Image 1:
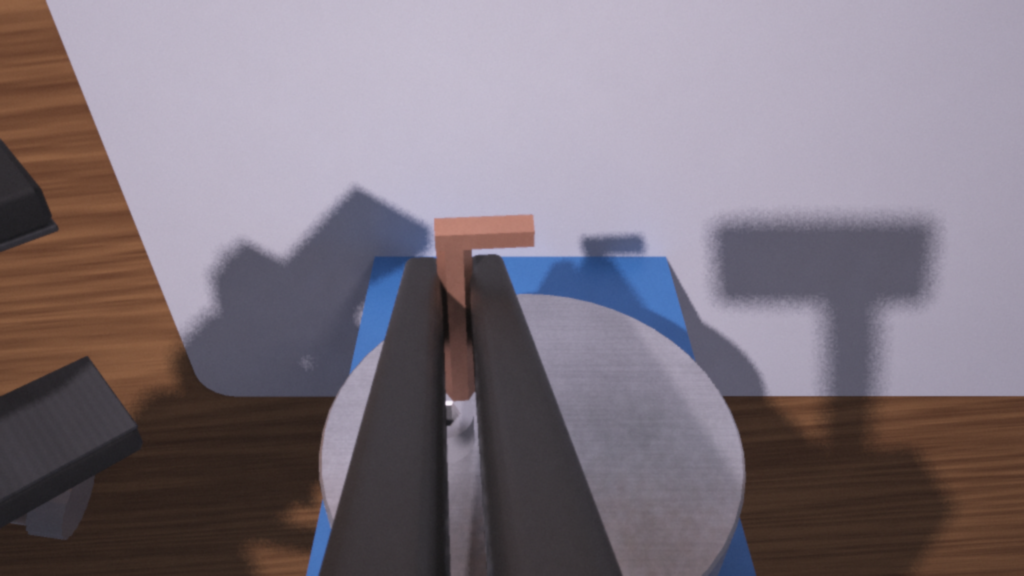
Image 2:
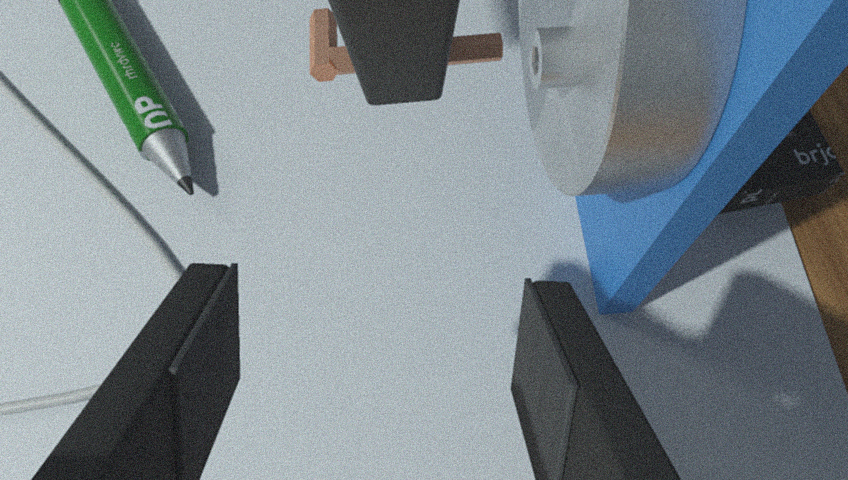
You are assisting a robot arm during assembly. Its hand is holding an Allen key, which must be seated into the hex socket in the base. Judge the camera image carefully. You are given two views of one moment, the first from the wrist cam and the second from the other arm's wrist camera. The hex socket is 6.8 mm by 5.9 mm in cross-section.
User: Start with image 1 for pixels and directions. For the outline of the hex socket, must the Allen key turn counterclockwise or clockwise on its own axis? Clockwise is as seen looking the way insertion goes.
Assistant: Clockwise
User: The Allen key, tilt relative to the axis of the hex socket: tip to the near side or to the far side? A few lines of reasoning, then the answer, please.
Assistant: If it were straight, the Allen key would be seen about 41° from end-on
It's seen about 43° from end-on
Its tail end leans 43 - 41 = 2° to the far side, so its tip points to the near side
Answer: Near side
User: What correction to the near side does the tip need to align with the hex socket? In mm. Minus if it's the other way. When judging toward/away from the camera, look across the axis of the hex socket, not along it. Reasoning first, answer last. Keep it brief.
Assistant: Image 1: tip at (460,392), hex socket at (442,413)
Image 2: tip at (501,46), hex socket at (535,59)
Let g be the gap along the axis, d the offset away from image 1's camera, and s the offset to the right in image 1
s ≈ 4.1 mm
In image 1 it looks 4.2 mm out along the axis: 0.64 g + 0.77 d - 0.02 s = 4.2
In image 2 it looks 7.6 mm out along the axis: 0.98 g + 0.15 d + 0.15 s = 7.6
Solving: g = 7.2 mm, d = -0.4 mm
Answer: -0.4
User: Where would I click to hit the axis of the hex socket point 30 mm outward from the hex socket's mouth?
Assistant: (435,314)
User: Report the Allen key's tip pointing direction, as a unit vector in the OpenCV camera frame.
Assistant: [0.00, 0.79, 0.61]
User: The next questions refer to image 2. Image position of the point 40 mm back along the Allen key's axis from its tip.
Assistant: (328,61)
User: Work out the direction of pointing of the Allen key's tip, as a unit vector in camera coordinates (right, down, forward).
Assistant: [1.00, -0.09, 0.01]
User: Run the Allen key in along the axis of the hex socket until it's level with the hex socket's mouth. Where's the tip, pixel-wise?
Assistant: (532,44)
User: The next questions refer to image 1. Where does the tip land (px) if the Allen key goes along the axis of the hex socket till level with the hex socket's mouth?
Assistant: (461,414)
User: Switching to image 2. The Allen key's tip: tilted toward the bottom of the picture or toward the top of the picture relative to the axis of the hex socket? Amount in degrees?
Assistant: Up, 1 degree
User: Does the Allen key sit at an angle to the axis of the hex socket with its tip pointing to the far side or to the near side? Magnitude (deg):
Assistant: Near side, 2 degrees
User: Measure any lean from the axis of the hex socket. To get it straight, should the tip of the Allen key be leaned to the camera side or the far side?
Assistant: Lean it 2° to the far side.
